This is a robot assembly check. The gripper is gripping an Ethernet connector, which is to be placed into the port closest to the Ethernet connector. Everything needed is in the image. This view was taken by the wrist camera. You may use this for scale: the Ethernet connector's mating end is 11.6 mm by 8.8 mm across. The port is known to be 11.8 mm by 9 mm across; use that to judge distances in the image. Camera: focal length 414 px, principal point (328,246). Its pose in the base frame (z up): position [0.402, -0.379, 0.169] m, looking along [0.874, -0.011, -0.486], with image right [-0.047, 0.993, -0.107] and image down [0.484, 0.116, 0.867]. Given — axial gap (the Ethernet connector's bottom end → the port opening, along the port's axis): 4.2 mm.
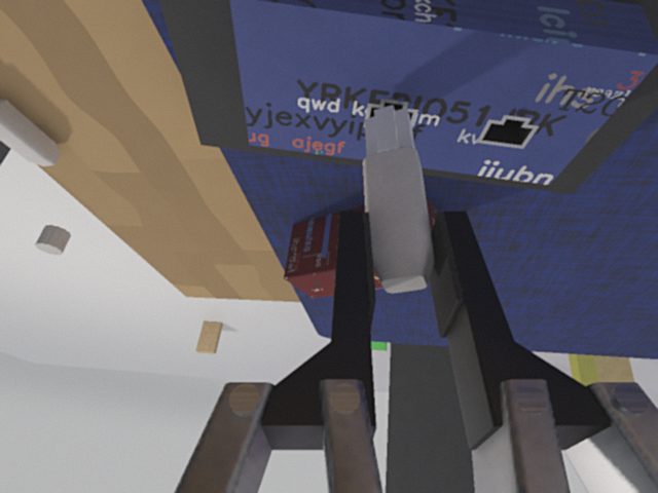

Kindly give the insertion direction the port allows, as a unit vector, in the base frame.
[0.00, 0.00, -1.00]
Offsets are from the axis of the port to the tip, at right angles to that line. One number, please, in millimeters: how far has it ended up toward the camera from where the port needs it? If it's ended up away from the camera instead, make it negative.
+3.0 mm
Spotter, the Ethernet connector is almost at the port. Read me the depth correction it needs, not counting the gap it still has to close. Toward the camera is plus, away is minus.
-3.0 mm
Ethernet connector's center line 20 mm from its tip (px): (393,179)
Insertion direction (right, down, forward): [0.11, -0.87, 0.49]
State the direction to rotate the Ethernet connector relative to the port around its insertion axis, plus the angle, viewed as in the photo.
clockwise, 25°
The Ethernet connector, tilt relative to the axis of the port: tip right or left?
Left
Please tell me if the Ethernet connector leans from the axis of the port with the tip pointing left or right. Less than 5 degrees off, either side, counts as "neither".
Left
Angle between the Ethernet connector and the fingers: 9 degrees
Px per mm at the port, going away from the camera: 2.7
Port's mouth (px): (390,118)
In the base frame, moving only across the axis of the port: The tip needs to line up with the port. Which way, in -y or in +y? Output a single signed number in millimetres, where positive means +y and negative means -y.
0.9
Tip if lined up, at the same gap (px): (389,129)
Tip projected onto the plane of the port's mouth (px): (388,110)
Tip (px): (388,121)
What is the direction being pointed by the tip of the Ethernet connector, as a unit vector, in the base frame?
[0.01, -0.11, -0.99]
